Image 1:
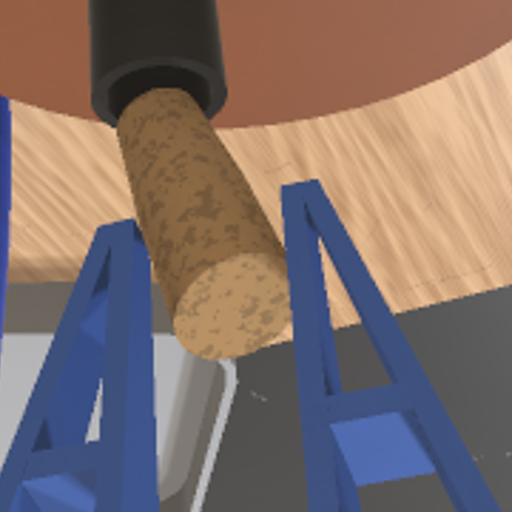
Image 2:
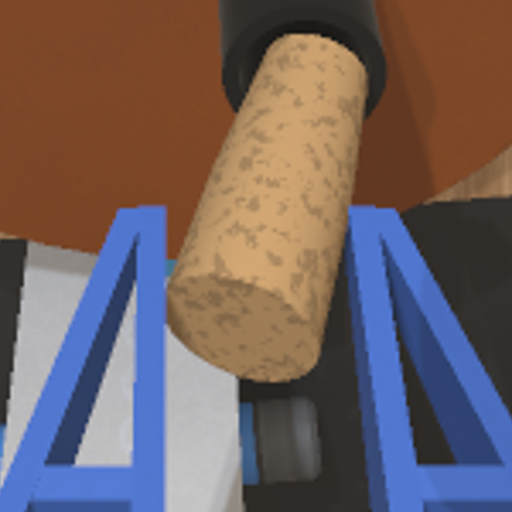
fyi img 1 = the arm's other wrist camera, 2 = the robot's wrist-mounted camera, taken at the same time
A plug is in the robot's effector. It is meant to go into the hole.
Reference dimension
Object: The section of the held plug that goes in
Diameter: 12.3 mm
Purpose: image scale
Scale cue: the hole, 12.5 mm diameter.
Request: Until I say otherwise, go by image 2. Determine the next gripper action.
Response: Tilt the plug's tail end 19.5° right and 10.0° towards the camera, pivoting on its tip. Move the plug 1.1 mm left and 1.8 mm away from the camera. Then slide it straight in.

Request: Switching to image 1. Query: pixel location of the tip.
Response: x=158, y=123

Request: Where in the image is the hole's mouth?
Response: x=159, y=97

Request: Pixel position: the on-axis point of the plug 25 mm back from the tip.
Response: x=232, y=292

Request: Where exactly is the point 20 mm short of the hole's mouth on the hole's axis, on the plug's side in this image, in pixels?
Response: x=171, y=268

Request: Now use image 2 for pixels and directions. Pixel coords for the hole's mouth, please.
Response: x=304, y=75

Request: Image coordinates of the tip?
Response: x=316, y=71

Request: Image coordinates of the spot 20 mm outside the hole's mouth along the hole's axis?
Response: x=324, y=228

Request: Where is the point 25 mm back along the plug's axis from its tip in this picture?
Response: x=245, y=308

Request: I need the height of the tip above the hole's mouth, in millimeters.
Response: 2.0 mm

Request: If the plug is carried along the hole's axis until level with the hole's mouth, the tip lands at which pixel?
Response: x=314, y=58

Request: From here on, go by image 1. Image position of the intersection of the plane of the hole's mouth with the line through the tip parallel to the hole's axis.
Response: x=157, y=108

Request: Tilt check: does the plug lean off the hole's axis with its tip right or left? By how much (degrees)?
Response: Left, 14.0°

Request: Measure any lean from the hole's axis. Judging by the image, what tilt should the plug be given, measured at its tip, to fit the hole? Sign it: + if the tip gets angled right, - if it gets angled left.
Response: 14.0°
